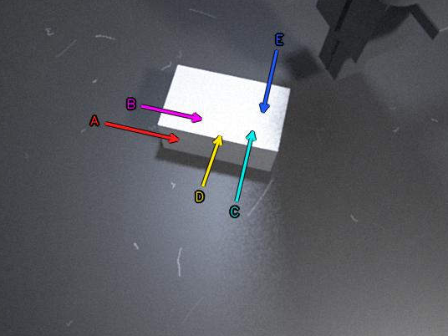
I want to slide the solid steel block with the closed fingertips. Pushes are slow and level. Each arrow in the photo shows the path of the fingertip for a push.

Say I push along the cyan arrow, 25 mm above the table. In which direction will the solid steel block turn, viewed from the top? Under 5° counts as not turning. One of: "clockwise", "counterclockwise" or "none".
counterclockwise
